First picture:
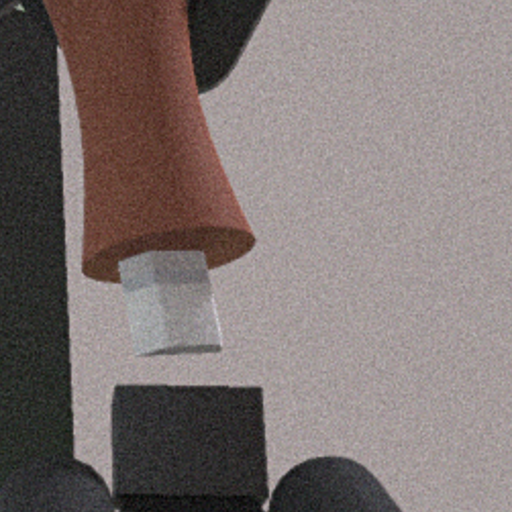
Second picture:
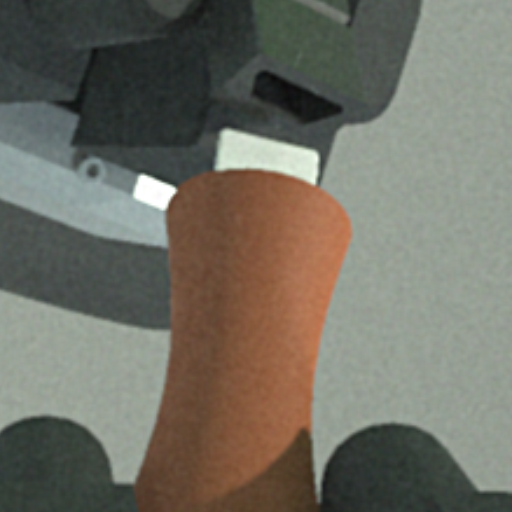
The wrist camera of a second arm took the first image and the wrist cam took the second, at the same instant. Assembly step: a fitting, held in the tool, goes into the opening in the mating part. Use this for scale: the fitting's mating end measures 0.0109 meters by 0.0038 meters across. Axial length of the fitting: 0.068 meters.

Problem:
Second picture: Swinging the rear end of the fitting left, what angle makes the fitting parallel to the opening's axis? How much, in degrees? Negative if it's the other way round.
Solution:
-11
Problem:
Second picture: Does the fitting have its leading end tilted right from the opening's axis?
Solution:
Yes
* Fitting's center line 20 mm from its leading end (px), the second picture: (248, 297)
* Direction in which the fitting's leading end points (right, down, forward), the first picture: [0.14, 0.94, -0.32]
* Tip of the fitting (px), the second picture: (265, 150)
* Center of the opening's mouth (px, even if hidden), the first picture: (184, 396)
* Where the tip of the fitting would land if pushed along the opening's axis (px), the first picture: (188, 384)
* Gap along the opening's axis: 3.8 mm
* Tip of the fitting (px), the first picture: (187, 349)
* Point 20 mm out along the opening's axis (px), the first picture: (178, 230)
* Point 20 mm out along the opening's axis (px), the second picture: (313, 249)
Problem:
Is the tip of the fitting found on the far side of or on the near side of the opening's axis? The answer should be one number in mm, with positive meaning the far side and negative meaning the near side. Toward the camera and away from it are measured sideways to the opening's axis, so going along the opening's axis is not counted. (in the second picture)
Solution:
3.1
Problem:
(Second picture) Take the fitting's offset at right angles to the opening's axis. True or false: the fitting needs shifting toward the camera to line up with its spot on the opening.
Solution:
True
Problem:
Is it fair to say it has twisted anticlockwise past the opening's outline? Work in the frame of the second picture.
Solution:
Yes
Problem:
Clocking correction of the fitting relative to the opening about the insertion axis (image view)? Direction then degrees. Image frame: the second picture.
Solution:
CW 24 deg
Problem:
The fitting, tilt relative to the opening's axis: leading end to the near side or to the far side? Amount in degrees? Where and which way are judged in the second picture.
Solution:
3 degrees to the far side
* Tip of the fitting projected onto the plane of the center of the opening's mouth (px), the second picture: (261, 124)
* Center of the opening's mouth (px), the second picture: (290, 101)
